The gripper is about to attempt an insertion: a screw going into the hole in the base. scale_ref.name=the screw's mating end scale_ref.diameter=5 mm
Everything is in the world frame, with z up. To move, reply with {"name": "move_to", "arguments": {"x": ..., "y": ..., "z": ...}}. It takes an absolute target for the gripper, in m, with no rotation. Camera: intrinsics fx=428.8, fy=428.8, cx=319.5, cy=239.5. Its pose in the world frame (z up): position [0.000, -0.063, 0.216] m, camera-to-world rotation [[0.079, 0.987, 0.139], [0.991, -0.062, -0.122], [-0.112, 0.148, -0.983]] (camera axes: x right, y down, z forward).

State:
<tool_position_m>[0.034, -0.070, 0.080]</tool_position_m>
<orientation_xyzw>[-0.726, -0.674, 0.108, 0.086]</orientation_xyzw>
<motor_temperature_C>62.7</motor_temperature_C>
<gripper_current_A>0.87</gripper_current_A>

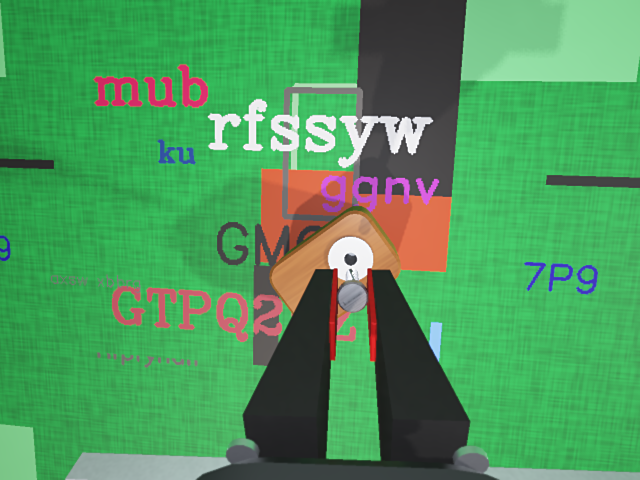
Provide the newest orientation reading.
[-0.726, -0.674, 0.108, 0.086]

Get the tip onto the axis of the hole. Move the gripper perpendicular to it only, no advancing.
{"name": "move_to", "arguments": {"x": 0.032, "y": -0.071, "z": 0.080}}

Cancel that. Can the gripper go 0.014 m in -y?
{"name": "move_to", "arguments": {"x": 0.034, "y": -0.084, "z": 0.080}}
